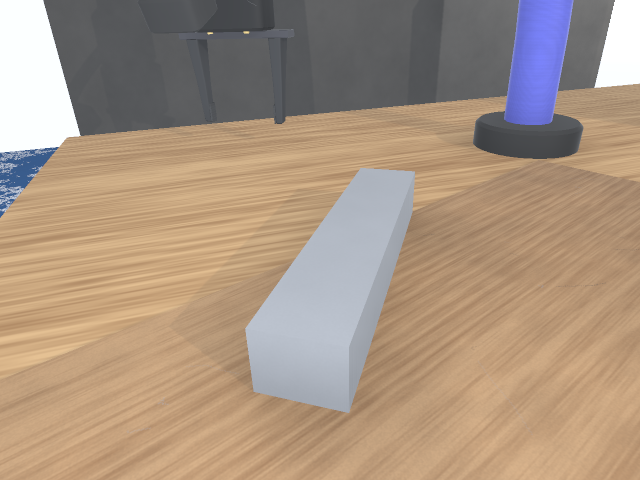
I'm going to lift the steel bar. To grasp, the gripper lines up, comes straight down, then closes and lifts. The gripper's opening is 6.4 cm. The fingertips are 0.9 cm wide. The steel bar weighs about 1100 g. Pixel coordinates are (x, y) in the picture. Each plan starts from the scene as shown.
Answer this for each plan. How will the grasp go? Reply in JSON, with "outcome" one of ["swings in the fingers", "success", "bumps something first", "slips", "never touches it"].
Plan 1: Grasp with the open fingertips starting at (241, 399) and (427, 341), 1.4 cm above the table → {"outcome": "slips"}
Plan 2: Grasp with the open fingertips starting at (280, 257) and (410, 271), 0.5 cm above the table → {"outcome": "success"}
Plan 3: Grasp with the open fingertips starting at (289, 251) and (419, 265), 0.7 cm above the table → {"outcome": "success"}
